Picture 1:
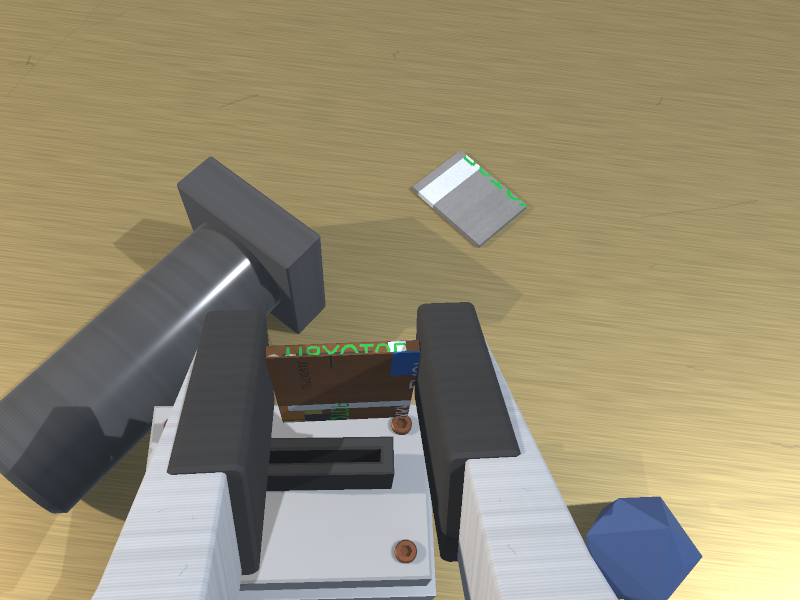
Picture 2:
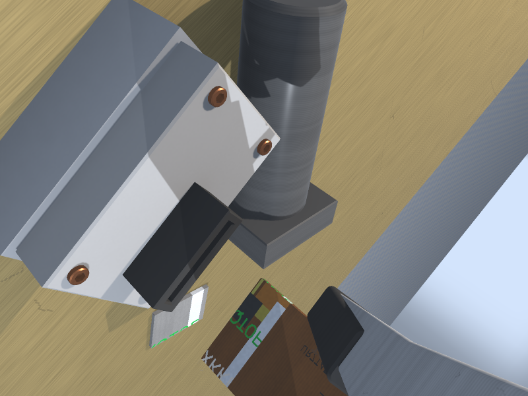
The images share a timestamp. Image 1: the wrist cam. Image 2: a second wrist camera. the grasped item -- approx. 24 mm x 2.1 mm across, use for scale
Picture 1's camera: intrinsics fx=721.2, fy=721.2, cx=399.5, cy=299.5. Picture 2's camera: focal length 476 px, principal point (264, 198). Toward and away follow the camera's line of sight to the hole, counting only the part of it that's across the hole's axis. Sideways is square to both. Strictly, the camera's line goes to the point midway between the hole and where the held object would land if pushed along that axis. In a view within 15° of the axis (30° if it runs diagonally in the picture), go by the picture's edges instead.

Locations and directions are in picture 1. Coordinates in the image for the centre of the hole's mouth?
(322, 455)
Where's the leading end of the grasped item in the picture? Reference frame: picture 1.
(345, 414)
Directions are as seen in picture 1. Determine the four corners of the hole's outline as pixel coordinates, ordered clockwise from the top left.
(262, 450), (381, 448), (381, 461), (262, 463)
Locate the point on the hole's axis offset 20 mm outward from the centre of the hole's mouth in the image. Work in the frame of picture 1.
(317, 426)
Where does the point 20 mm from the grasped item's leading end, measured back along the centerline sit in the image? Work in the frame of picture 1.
(344, 377)
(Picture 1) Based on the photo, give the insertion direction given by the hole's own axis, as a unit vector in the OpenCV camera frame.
[-0.06, 0.46, 0.89]
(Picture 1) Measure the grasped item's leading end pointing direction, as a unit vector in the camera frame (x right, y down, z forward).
[-0.06, 0.46, 0.89]
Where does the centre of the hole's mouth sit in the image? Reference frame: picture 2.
(200, 263)
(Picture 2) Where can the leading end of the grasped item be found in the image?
(232, 318)
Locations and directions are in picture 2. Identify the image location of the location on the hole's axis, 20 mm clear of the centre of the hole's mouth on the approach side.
(255, 315)
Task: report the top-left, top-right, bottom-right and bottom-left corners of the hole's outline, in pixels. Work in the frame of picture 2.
(228, 222), (233, 225), (172, 303), (166, 302)
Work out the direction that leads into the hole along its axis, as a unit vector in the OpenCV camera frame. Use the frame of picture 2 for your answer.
[-0.69, -0.52, 0.50]
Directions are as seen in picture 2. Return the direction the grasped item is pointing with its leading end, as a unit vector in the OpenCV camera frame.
[-0.69, -0.52, 0.50]
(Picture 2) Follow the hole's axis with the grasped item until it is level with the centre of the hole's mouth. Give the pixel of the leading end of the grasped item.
(196, 282)
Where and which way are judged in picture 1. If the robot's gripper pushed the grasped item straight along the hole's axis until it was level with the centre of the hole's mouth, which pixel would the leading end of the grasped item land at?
(346, 436)
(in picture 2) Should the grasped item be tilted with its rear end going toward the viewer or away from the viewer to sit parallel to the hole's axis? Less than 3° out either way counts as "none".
none
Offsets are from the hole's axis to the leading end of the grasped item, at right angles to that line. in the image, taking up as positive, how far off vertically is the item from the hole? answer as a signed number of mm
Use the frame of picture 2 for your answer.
-4.0 mm
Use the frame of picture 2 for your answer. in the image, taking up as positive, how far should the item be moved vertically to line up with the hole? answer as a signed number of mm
+4.0 mm
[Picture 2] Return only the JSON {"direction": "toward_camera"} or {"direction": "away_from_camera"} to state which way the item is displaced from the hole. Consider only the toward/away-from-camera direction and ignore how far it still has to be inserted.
{"direction": "away_from_camera"}
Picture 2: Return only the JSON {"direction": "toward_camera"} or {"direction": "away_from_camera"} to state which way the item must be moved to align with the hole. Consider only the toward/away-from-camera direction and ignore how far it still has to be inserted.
{"direction": "toward_camera"}
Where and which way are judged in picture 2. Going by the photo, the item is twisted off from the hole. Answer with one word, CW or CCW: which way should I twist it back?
CW
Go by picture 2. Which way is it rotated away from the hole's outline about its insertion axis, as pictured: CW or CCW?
CCW
